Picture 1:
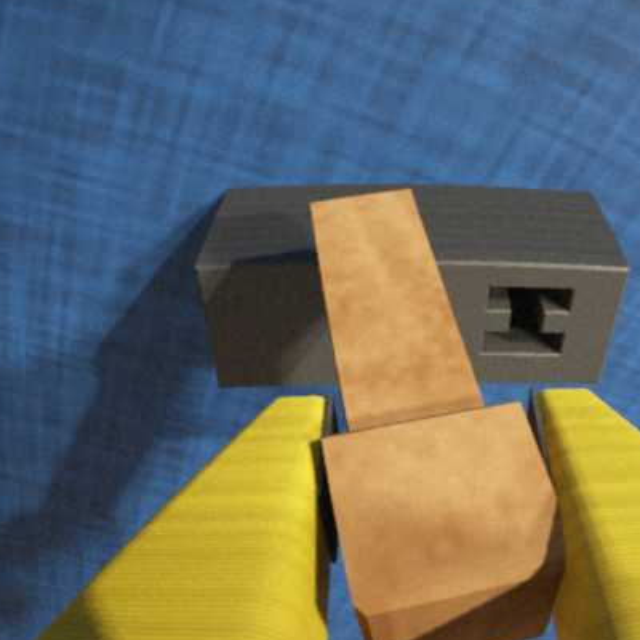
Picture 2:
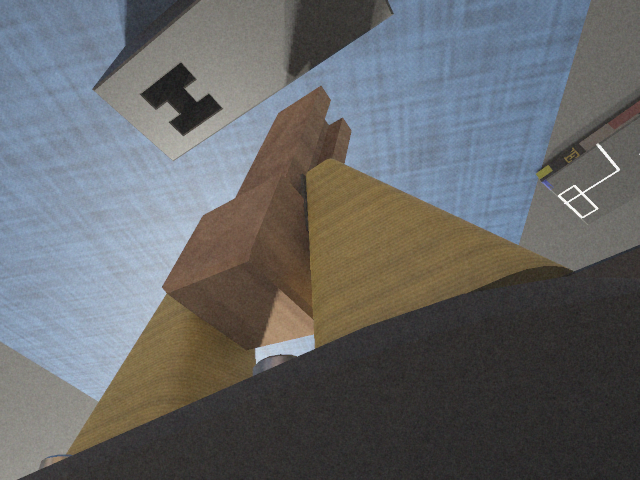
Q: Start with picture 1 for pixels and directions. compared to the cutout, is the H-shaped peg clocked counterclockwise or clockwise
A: counterclockwise
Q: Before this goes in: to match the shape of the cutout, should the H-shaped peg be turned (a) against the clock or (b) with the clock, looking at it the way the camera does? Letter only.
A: b
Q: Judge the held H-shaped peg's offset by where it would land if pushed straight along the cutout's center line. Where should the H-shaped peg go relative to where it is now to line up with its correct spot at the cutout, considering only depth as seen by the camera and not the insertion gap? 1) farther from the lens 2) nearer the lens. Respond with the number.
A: 1
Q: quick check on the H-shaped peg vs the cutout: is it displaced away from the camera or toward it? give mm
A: toward the camera, 28.8 mm
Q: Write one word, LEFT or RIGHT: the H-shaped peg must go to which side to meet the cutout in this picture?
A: RIGHT
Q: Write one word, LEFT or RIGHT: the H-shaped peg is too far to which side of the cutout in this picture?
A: LEFT
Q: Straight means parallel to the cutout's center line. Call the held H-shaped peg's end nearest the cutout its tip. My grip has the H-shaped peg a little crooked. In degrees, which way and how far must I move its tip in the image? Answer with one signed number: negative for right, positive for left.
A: -8.5°
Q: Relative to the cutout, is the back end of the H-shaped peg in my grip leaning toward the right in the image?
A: Yes
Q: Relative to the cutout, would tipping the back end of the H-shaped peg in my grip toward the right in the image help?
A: No
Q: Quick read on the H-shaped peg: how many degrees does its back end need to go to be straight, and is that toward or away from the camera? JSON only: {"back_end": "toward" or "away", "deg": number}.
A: {"back_end": "toward", "deg": 9.5}
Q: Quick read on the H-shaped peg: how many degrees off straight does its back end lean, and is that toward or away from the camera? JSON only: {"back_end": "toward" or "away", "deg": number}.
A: {"back_end": "away", "deg": 9.5}
